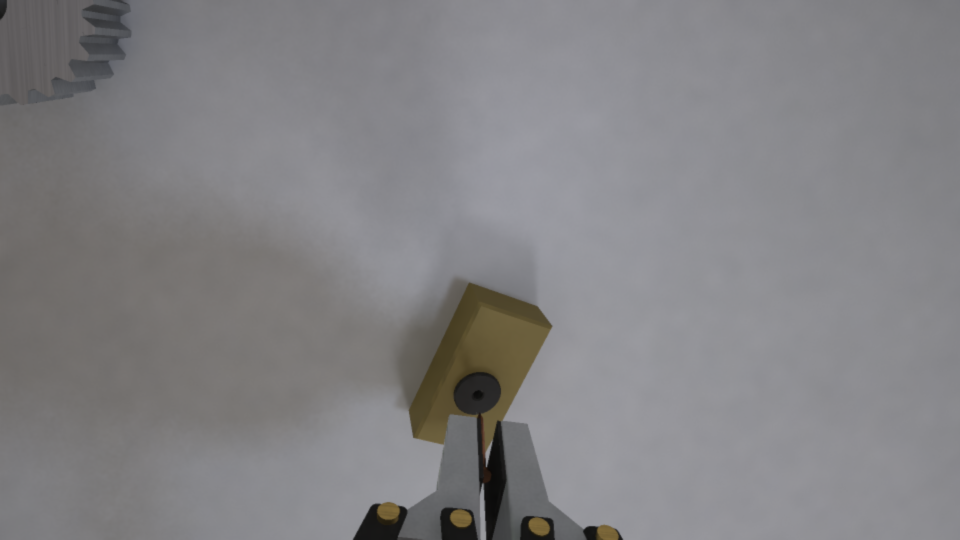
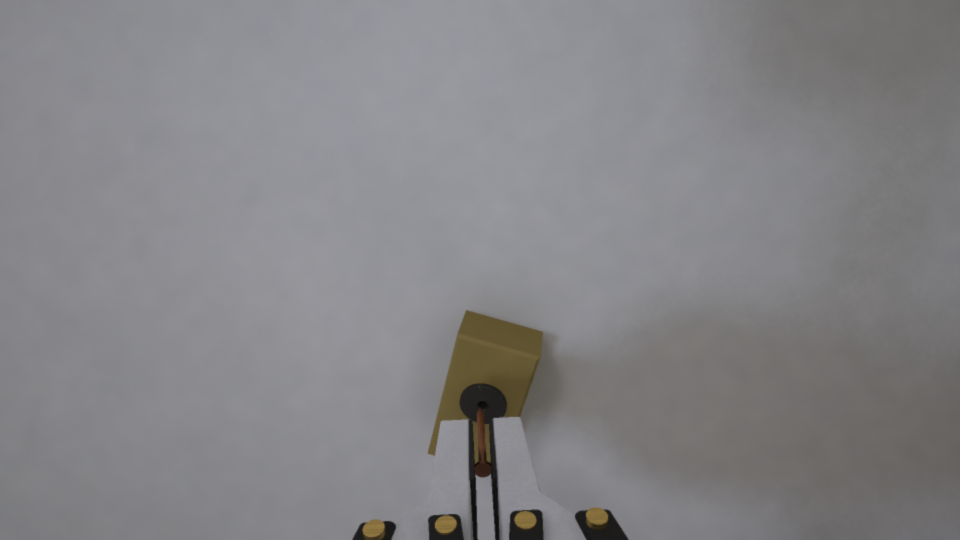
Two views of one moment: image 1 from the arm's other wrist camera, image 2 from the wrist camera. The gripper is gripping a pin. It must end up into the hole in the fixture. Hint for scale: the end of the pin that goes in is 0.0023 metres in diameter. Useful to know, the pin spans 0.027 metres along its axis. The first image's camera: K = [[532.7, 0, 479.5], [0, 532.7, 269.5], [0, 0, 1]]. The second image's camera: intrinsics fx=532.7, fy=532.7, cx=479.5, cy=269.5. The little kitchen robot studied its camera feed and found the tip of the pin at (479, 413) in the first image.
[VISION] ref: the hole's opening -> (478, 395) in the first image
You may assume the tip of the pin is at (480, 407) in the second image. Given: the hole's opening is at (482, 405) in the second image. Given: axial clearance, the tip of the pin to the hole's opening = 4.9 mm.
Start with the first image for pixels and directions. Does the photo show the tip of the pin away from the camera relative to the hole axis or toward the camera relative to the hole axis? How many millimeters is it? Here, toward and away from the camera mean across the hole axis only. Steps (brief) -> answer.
The first image: tip at (479, 413), hole at (478, 395)
The second image: tip at (480, 407), hole at (482, 405)
Let g be the gap along the axis, d the offset away from the first image's camera, and s the offset to the right in the first image
s ≈ -1.5 mm
In the first image it looks 5.3 mm out along the axis: 0.6 g + 0.8 d + 0.01 s = 5.3
In the second image it looks 0.7 mm out along the axis: 0.64 g - 0.59 d + 0.48 s = 0.7
Solving: g = 4.9 mm, d = 2.9 mm
Final answer: Away, 2.9 mm
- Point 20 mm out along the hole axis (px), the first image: (493, 435)
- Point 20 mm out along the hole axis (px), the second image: (472, 449)
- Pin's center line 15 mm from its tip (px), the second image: (481, 439)
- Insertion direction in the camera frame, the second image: [0.16, -0.42, 0.90]
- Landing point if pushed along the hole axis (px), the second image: (482, 397)
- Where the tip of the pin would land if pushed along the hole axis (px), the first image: (476, 403)
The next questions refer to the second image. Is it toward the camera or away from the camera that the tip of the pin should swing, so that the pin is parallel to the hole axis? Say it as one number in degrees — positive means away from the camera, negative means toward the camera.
-5
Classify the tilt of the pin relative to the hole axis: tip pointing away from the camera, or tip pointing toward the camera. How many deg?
Away, 5°
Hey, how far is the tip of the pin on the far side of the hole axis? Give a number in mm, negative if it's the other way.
-3.2
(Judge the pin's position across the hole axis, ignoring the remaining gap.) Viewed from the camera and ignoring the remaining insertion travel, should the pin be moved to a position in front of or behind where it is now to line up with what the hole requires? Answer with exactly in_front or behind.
behind
